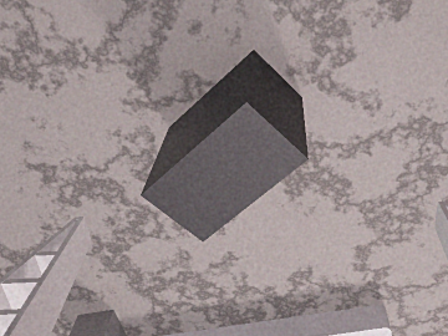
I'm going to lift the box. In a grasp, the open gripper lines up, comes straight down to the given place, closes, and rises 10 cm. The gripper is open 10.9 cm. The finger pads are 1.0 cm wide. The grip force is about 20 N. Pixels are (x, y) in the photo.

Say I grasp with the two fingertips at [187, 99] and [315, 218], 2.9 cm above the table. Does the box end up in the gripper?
Yes.
